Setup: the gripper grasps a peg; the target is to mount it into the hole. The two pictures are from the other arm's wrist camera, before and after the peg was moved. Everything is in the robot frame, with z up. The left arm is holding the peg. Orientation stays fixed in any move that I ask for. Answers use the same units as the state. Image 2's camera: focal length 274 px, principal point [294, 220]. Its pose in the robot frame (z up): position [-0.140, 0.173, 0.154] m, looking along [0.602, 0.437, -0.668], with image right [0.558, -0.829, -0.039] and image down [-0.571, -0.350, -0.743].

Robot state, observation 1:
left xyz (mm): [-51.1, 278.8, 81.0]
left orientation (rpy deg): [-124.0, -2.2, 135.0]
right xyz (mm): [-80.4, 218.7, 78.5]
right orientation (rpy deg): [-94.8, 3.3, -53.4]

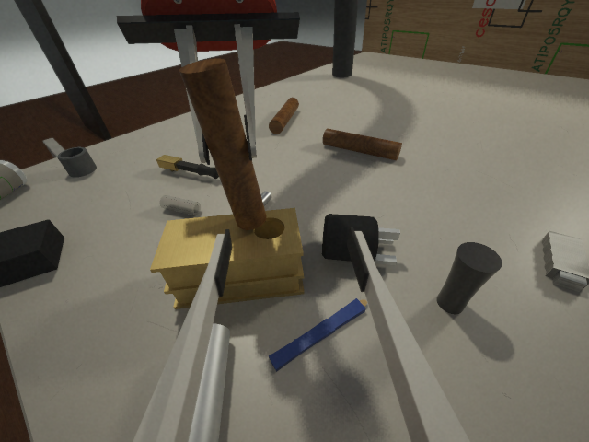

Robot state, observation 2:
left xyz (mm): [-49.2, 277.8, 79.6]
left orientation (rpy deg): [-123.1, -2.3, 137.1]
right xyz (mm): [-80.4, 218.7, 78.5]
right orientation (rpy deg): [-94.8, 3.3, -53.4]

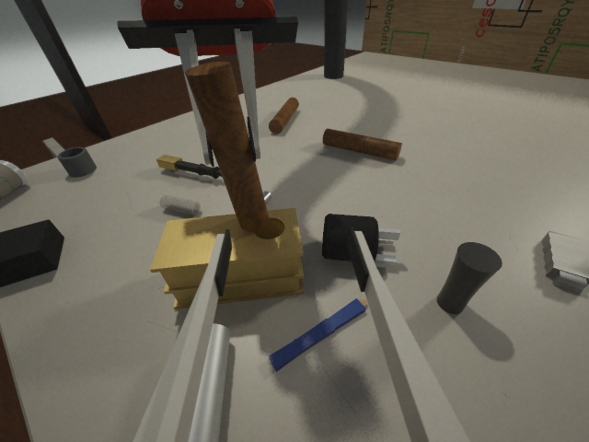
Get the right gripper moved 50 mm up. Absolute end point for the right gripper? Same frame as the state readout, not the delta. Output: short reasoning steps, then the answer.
Now at [-80.4, 218.7, 78.5]
Move by [0.0, 0.0, 50.0]
x: -80.4 + 0.0 = -80.4
y: 218.7 + 0.0 = 218.7
z: 78.5 + 50.0 = 128.5
Answer: [-80.4, 218.7, 128.5]
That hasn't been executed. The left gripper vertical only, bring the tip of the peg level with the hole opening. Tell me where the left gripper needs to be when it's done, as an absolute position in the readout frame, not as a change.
[-49.2, 277.8, 77.9]
